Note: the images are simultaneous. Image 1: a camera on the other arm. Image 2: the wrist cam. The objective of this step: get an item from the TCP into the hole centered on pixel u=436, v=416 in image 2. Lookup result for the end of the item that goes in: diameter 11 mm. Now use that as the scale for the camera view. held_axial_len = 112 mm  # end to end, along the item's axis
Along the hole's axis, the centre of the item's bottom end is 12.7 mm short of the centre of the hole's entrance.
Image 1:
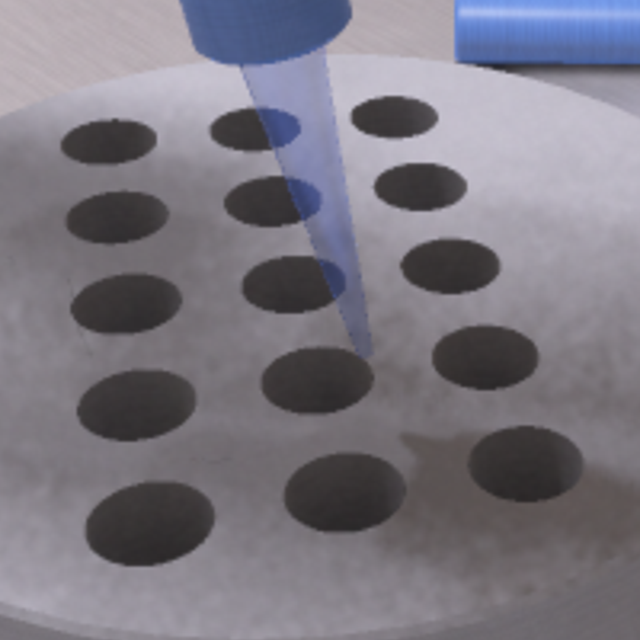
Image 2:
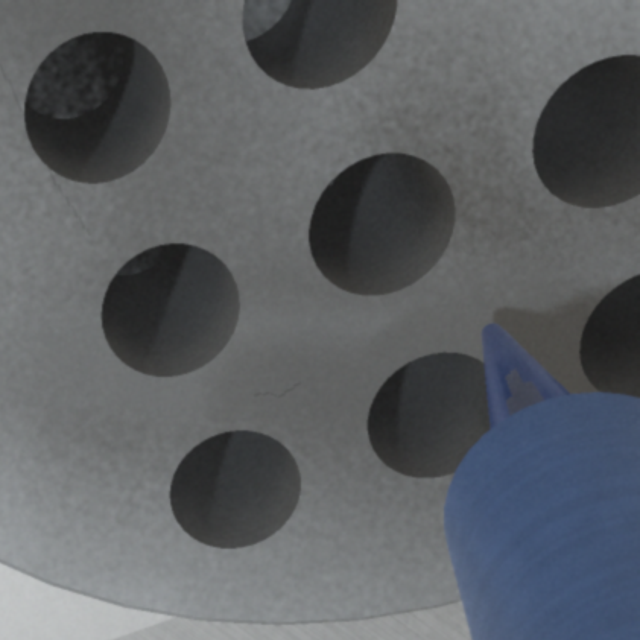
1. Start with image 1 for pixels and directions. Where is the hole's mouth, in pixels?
(345, 491)

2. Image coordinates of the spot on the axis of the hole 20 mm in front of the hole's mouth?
(339, 375)

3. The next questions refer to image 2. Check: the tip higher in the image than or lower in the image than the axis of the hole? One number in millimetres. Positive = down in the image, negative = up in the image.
-14.2

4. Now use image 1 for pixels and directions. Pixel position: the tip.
(365, 354)

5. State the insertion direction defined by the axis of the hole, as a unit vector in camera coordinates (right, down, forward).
[-0.09, 0.82, 0.57]

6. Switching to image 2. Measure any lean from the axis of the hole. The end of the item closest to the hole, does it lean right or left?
It leans right.

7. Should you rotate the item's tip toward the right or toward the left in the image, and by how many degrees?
Toward the left, 12°

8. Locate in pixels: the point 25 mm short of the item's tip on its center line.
(528, 408)

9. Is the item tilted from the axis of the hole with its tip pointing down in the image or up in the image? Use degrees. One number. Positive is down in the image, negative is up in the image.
0

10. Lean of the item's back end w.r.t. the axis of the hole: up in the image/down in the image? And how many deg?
0 degrees

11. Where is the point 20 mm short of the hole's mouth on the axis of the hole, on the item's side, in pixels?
(493, 480)

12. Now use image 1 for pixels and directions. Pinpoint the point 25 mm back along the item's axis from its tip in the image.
(321, 198)

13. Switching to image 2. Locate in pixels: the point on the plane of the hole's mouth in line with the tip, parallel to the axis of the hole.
(454, 301)

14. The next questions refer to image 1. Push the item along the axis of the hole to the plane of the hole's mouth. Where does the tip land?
(368, 424)

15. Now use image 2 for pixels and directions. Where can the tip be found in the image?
(492, 333)

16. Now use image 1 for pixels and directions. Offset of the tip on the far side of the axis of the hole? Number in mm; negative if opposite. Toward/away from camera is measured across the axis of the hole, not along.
13.8

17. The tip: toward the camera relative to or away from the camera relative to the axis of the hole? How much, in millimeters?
13.8 mm away
